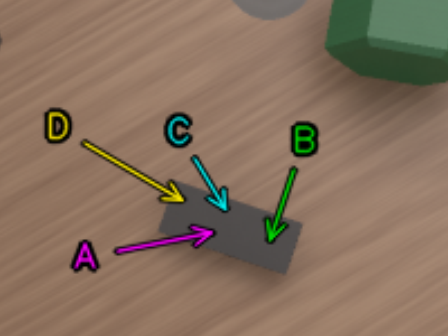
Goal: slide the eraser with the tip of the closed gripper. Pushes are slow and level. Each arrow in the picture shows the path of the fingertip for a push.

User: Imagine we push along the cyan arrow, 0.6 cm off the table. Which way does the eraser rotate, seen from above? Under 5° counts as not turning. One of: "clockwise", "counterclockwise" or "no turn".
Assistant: counterclockwise
